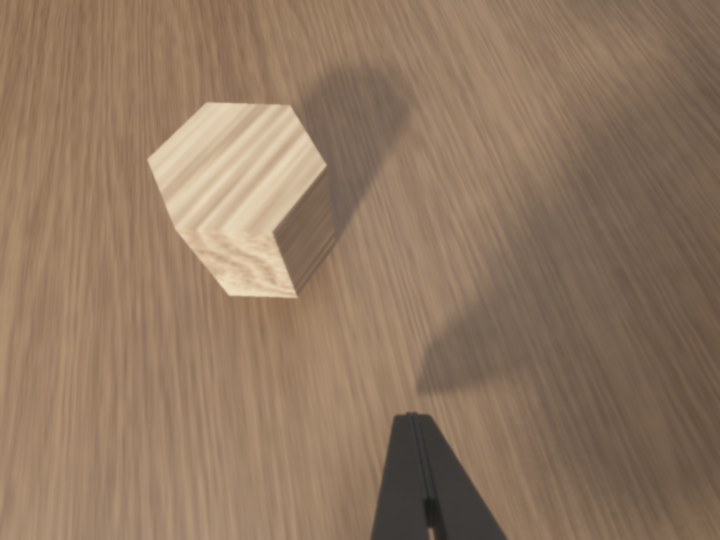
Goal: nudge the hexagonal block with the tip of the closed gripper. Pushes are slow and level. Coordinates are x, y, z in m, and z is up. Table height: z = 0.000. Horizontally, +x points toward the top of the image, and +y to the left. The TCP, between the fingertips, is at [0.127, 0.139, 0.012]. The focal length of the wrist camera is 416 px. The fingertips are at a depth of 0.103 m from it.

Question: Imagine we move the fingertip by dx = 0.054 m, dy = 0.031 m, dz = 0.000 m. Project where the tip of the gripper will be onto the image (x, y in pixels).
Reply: [300, 232]

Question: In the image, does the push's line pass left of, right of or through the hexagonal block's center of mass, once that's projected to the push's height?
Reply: Right of it

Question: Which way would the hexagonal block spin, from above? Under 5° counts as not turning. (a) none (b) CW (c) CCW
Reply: c

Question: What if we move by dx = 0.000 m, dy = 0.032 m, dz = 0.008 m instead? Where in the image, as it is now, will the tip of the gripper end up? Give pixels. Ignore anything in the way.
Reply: [277, 422]

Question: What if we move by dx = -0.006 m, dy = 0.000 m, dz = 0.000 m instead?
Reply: [412, 452]

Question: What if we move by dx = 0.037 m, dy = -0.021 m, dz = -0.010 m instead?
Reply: [471, 299]

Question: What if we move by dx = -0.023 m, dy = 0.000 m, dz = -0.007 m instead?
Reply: [412, 529]
